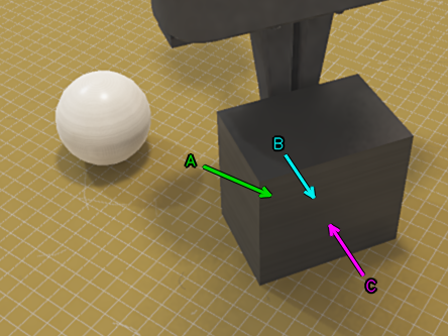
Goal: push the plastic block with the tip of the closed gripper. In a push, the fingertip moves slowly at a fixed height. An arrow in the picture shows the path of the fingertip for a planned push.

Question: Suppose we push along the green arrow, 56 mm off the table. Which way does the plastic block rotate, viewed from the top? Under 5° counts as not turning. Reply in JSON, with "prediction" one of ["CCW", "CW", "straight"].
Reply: {"prediction": "CCW"}
